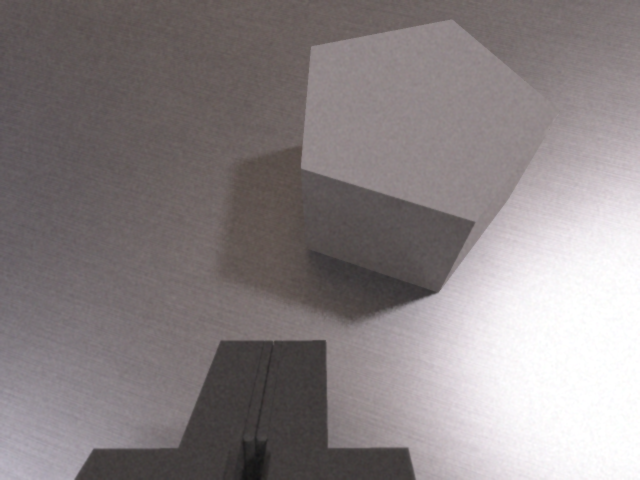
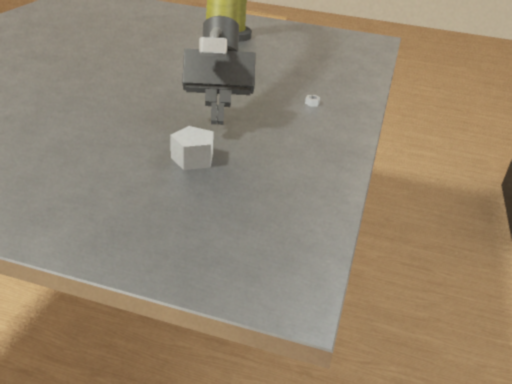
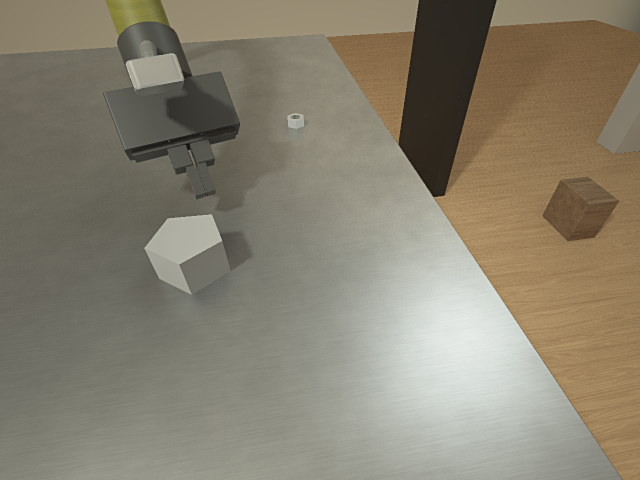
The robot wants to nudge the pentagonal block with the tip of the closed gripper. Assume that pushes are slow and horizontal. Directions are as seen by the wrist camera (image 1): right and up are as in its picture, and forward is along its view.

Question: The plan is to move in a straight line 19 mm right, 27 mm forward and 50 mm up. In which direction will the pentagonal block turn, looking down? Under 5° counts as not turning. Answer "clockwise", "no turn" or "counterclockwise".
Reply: clockwise
